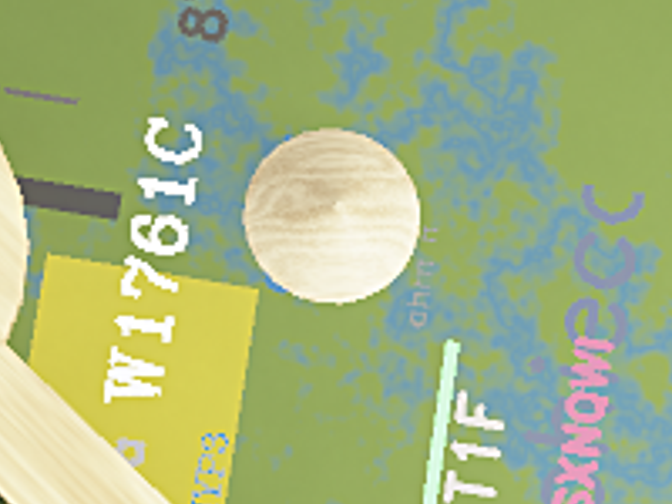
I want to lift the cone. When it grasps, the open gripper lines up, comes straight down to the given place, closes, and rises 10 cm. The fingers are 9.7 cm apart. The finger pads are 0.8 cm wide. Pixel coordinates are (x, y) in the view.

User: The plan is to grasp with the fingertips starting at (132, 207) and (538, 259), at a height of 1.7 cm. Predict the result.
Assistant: The fingers miss it, and close on air.
